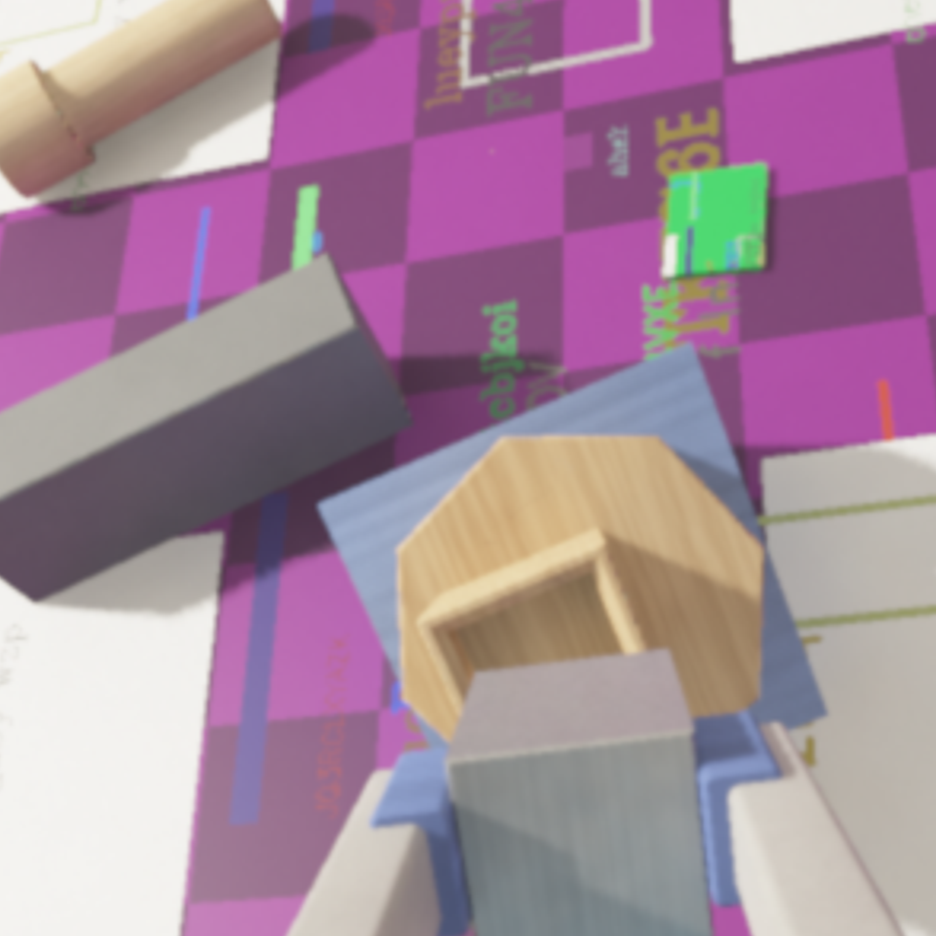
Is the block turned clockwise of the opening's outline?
Yes.
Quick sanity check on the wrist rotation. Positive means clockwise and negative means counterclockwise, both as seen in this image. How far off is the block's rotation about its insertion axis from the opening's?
15°
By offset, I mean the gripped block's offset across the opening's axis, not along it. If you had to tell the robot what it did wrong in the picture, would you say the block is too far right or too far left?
I'd say it's too far right.
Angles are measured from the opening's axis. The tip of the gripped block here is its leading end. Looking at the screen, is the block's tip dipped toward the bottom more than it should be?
No
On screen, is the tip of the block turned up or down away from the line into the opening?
up
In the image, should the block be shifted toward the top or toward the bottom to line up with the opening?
Toward the top
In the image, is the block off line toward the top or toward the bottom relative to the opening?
Toward the bottom
